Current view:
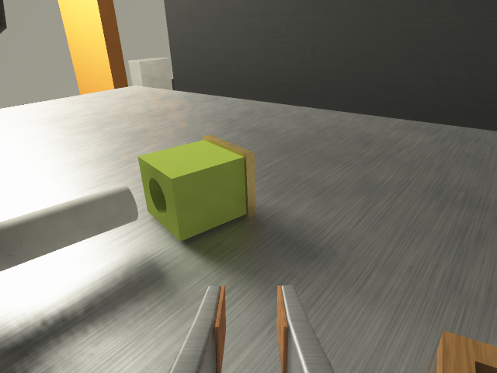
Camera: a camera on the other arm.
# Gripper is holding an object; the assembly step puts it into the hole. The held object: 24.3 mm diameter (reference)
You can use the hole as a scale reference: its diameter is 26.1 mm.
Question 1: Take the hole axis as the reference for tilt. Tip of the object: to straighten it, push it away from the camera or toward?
Toward
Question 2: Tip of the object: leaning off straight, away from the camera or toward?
Away
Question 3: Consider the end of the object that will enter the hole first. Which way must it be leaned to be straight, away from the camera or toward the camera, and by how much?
Toward the camera, 2°
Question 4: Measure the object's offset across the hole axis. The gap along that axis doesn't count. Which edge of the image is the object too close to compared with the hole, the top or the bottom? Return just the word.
top
